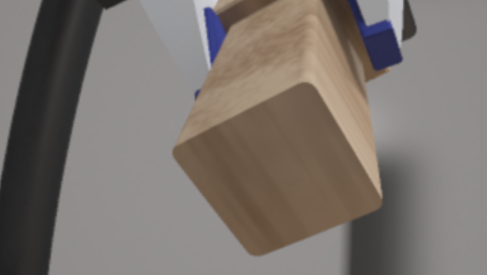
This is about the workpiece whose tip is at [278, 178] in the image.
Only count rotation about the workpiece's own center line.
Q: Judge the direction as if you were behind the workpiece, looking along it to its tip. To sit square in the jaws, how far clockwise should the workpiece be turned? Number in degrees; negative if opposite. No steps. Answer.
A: -8
